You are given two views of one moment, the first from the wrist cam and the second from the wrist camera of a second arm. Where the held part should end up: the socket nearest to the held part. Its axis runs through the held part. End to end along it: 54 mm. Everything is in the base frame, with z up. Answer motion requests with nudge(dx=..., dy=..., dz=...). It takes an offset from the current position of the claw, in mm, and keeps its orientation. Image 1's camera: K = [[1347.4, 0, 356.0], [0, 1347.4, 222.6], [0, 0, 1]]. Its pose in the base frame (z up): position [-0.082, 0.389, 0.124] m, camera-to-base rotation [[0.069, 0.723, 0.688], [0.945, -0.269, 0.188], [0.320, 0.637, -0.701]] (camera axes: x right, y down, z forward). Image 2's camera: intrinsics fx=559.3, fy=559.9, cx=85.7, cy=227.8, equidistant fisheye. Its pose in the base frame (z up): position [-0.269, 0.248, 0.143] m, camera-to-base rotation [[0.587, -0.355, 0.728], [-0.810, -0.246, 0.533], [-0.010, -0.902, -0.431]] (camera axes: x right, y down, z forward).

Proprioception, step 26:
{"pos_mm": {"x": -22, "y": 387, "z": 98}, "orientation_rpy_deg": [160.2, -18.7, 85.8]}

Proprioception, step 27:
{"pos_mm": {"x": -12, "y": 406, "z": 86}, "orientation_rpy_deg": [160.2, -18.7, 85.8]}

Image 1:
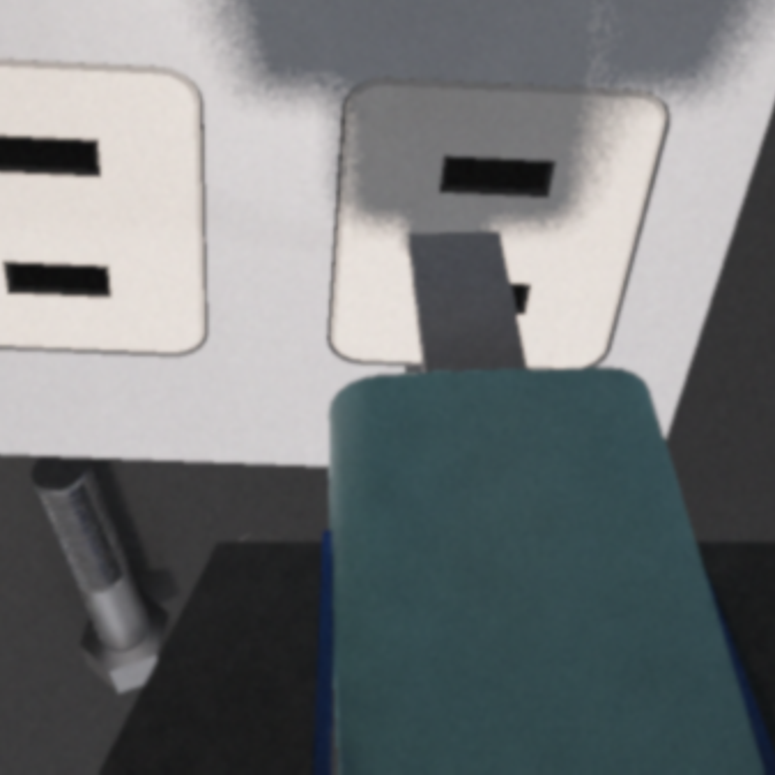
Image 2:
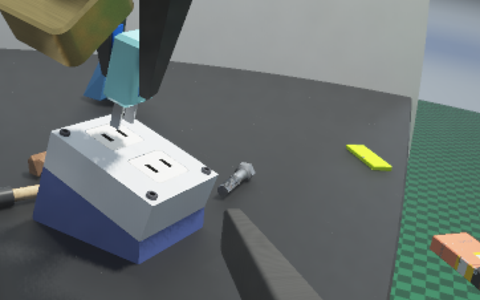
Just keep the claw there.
nudge(dx=0, dy=0, dz=0)
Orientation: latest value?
[160.2, -18.7, 85.8]
